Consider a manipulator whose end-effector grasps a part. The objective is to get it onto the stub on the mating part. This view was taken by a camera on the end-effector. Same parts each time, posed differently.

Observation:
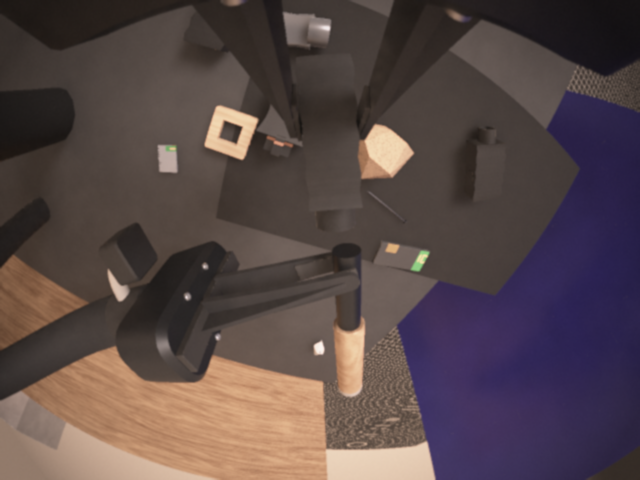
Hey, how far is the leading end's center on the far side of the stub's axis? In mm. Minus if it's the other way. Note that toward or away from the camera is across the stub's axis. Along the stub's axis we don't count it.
1.9

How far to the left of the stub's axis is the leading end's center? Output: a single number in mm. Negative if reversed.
5.3

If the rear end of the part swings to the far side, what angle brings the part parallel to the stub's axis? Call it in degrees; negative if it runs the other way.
-4

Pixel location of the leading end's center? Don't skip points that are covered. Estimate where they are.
(335, 224)

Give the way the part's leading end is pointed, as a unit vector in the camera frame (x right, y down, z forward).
[0.08, 0.90, 0.42]

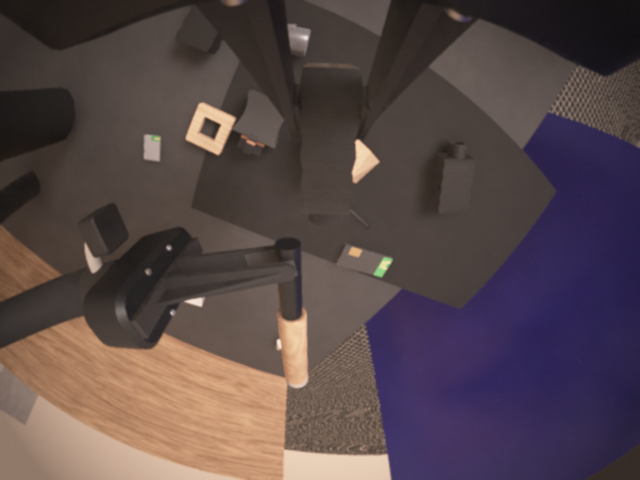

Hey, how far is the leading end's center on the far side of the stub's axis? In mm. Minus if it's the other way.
0.0

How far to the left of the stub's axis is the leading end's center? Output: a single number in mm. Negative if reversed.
-23.1

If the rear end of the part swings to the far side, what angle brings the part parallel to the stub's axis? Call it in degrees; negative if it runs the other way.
12

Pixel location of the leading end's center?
(324, 215)

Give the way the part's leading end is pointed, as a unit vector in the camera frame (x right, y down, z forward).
[-0.02, 0.76, 0.65]

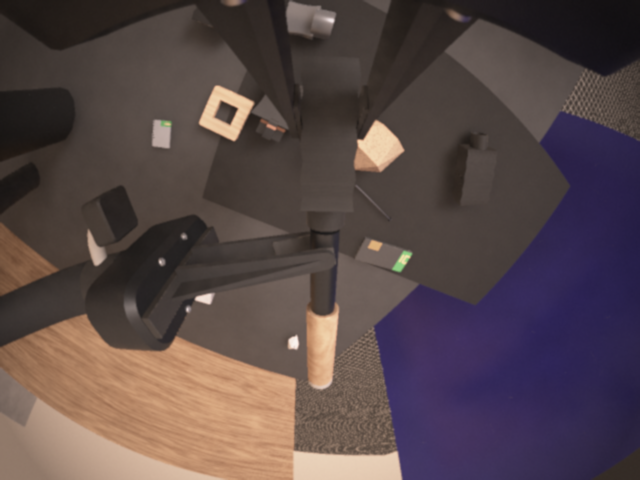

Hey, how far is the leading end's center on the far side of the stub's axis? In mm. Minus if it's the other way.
0.0

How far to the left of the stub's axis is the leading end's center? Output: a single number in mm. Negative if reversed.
0.0

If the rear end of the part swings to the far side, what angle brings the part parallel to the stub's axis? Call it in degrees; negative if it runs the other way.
0

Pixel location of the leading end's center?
(325, 223)

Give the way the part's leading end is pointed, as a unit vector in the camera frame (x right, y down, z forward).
[-0.02, 0.88, 0.48]

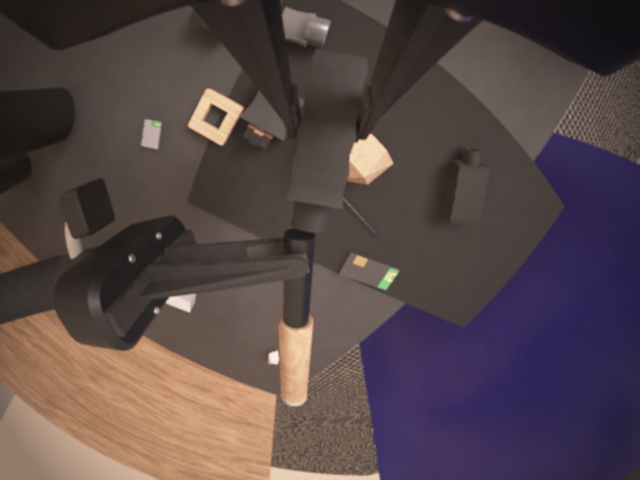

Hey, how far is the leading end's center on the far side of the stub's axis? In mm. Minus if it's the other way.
0.1

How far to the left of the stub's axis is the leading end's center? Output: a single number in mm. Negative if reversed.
-5.3

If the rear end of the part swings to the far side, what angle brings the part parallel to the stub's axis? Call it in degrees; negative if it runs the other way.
-6

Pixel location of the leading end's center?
(309, 226)

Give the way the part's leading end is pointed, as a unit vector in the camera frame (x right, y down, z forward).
[-0.17, 0.94, 0.31]

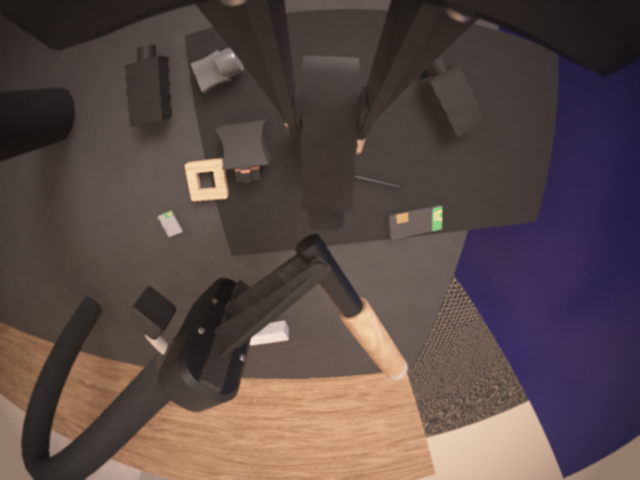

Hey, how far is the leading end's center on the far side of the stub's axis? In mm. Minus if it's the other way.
-4.9

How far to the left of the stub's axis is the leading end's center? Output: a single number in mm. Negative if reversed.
-15.2

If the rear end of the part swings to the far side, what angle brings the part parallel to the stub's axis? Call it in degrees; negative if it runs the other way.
9

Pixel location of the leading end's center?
(325, 223)

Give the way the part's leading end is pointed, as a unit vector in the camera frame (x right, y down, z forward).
[-0.02, 0.88, 0.48]

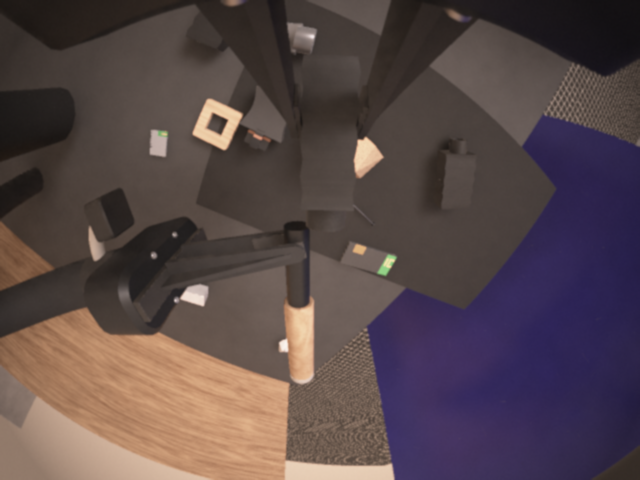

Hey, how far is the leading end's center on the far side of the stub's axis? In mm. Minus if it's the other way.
-18.8

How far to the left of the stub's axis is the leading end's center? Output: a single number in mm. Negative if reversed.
-17.2

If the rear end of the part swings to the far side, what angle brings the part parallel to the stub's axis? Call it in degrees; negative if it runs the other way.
0

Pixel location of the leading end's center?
(325, 224)

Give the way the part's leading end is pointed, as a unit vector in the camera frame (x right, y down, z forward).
[-0.02, 0.90, 0.44]

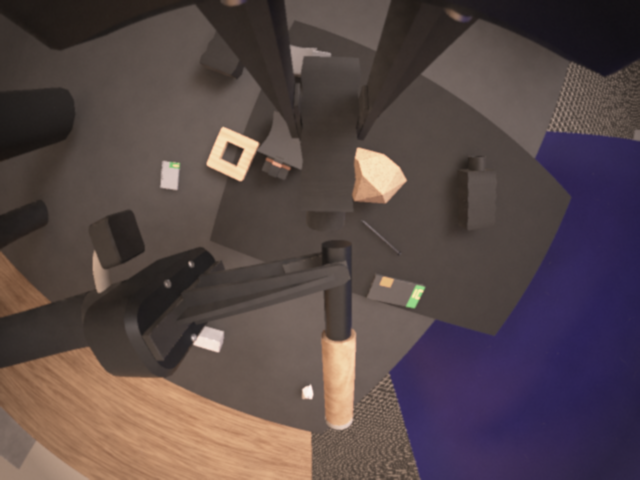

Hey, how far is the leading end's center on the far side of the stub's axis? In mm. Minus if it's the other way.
4.5

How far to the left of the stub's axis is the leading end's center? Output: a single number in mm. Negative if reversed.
6.0

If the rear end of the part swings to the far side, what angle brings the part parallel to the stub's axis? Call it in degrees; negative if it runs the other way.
13

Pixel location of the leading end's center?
(325, 223)

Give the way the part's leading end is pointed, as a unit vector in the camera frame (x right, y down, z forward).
[-0.02, 0.88, 0.48]

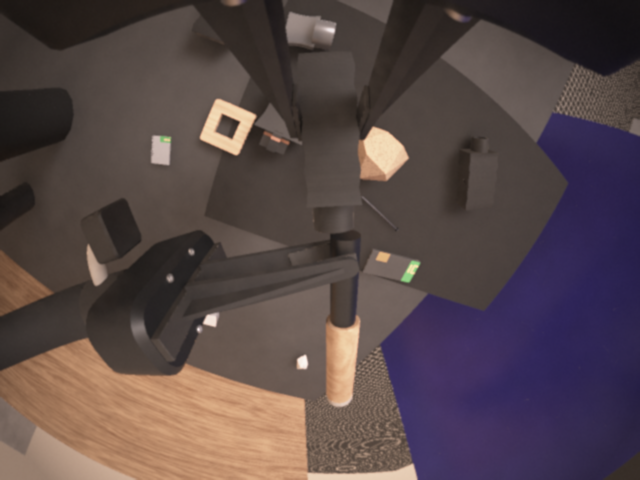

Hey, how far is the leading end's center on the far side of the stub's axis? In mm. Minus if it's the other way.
-0.9

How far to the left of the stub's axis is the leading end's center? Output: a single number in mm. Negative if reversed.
6.4

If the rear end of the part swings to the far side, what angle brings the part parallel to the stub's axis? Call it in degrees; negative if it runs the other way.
-4

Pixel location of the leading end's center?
(333, 227)

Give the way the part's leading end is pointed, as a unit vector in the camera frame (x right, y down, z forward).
[0.06, 0.94, 0.33]
